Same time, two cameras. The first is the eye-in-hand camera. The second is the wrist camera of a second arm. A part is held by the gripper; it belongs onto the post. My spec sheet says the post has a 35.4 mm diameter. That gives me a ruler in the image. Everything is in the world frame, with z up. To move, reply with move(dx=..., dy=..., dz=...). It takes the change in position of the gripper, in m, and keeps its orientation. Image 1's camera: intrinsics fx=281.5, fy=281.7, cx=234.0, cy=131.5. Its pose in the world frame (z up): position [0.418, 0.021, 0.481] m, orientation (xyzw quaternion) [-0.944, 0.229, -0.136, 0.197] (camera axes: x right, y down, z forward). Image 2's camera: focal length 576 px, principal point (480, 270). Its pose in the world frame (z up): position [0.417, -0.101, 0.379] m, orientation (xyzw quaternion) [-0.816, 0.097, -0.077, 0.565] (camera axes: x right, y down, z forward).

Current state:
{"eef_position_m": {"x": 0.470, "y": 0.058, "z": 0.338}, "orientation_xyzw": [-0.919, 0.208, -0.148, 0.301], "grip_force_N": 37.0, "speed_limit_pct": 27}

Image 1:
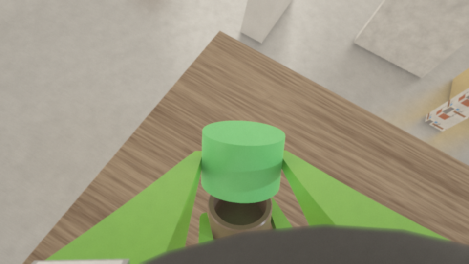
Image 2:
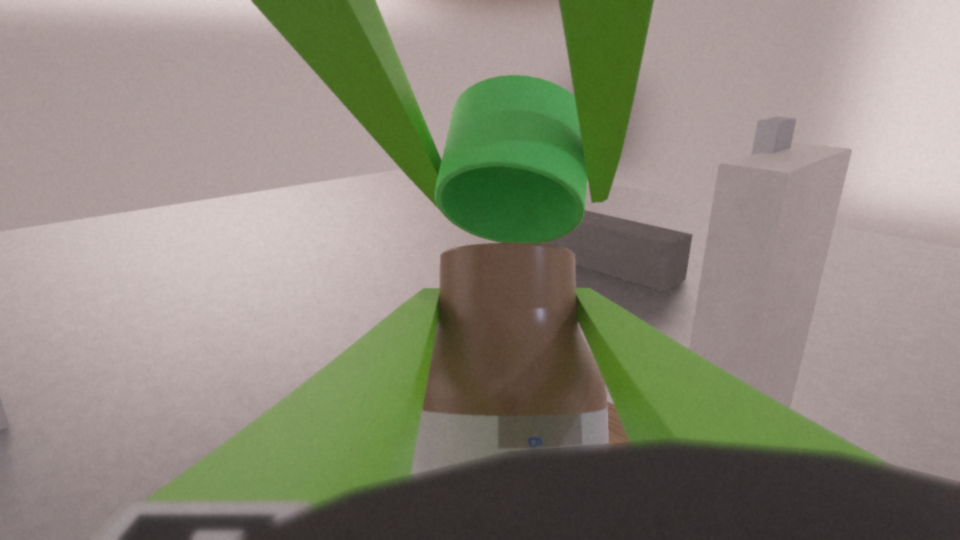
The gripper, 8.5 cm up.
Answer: move(dx=0.000, dy=0.000, dz=0.085)

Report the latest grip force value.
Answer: 37.0 N
